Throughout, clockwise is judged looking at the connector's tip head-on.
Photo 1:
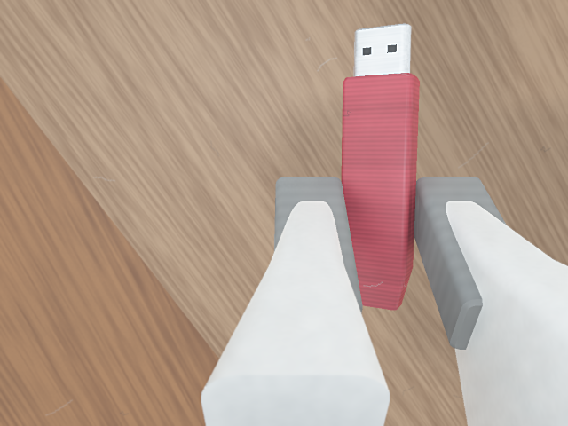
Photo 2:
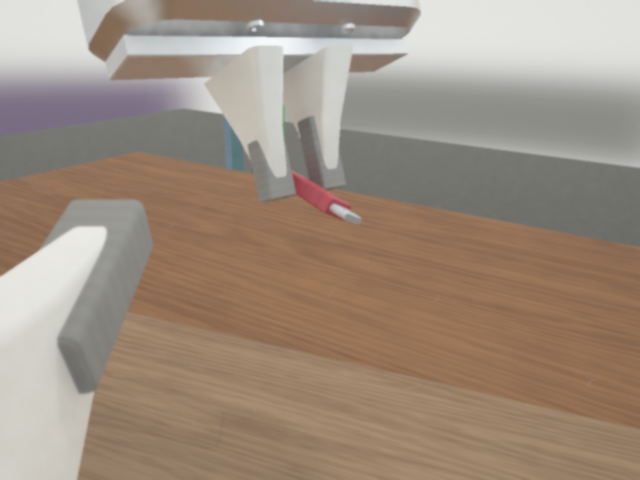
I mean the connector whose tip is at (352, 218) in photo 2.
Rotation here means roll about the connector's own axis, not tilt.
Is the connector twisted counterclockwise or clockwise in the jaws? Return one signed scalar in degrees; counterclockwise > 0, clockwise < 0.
-27
